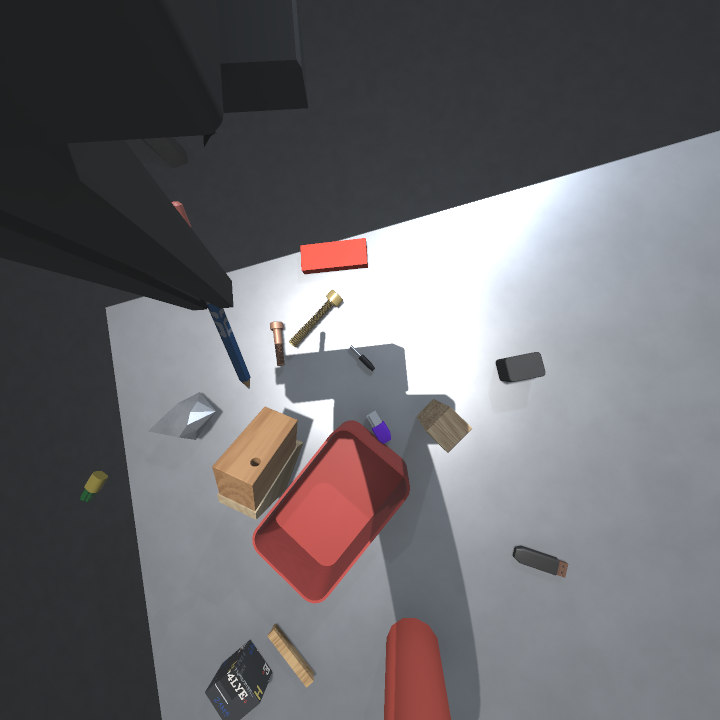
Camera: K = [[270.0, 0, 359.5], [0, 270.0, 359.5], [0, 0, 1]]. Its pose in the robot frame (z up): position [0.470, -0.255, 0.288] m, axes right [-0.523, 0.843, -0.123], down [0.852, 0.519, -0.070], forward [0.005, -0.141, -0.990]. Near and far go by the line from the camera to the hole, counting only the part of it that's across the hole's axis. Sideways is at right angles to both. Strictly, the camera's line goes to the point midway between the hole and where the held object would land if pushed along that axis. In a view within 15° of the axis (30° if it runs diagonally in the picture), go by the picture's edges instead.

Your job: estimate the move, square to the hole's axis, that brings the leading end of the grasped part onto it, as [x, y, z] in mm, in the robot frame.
[0.0, 0.3, 0.1]
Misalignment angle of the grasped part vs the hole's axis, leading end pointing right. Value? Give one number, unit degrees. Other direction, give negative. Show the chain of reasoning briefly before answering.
Leading end at (249, 388)
50 mm back along its center line: (221, 321)
If it were straight, that would be at (243, 323)
The difference has a component of 22.6 px left
At about 2.05 px/mm, that's 22.6 / 2.05 = 11.0 mm
Its back end leans asin(11.0 / 50) = 13° that way, so its leading end points right
Answer: 13
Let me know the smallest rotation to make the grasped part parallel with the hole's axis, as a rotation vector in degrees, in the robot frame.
[-7, -6, -10]
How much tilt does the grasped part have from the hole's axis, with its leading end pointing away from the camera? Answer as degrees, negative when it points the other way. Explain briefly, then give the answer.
If it were straight, the grasped part would be seen about 45° from end-on
It's seen about 51° from end-on
Its back end leans 51 - 45 = 6° away from the camera, so its leading end points towards the camera
Answer: -6
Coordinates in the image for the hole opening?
(255, 461)
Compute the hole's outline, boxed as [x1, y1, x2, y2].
[250, 457, 260, 466]
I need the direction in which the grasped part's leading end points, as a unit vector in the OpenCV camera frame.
[0.05, 0.79, 0.61]
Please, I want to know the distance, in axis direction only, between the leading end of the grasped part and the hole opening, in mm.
88.0
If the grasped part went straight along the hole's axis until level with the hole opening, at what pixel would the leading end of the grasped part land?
(255, 461)
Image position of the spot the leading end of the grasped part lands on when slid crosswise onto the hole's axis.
(249, 388)
